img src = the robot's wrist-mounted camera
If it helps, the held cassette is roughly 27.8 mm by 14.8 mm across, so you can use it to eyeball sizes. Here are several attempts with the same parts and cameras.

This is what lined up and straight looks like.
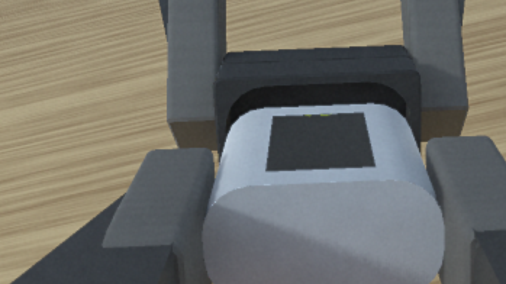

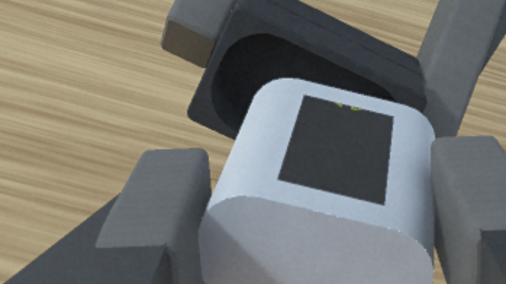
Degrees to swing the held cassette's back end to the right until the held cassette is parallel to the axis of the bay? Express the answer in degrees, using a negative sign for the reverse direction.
+3
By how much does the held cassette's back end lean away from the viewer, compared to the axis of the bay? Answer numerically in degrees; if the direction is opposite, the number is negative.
+6
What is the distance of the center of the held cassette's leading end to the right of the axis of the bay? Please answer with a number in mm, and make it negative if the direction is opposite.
+6
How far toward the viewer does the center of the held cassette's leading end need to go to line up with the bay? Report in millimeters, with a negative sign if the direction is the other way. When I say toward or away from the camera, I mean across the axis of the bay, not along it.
+2
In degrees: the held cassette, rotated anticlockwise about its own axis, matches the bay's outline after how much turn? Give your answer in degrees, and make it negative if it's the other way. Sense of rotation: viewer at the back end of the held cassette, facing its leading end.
-13
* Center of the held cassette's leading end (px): (340, 137)
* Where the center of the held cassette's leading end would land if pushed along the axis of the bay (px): (341, 122)
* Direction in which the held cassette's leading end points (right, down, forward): [0.09, -0.47, 0.88]
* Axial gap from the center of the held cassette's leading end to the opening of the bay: 7 mm
